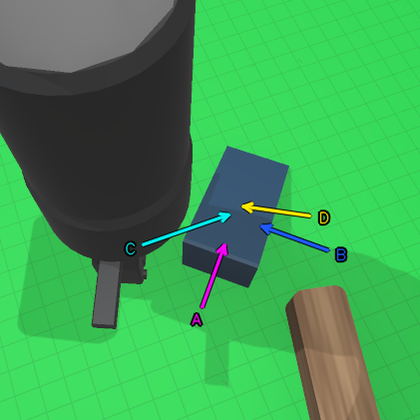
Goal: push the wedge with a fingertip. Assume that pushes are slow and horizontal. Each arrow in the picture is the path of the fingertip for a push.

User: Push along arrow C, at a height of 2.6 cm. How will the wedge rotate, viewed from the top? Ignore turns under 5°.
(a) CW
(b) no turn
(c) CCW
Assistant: c
